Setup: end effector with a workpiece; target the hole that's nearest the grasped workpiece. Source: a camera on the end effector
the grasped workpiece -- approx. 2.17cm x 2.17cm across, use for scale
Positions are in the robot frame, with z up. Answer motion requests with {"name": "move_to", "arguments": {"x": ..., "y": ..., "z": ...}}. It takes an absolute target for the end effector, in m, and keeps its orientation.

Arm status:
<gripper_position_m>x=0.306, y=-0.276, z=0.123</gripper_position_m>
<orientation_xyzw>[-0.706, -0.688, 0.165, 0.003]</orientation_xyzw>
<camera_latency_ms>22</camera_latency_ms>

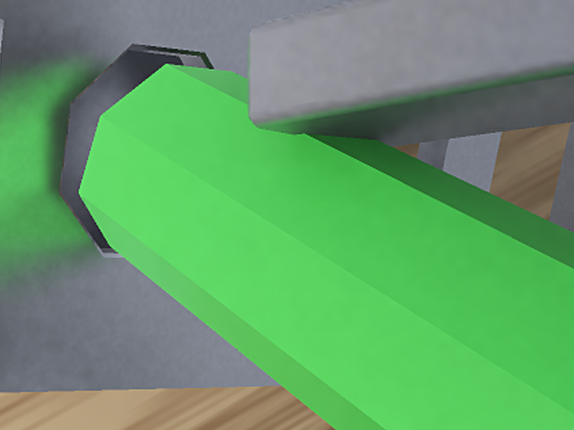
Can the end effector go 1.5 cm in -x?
{"name": "move_to", "arguments": {"x": 0.291, "y": -0.276, "z": 0.123}}

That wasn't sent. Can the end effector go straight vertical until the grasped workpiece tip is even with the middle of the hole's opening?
{"name": "move_to", "arguments": {"x": 0.306, "y": -0.276, "z": 0.119}}
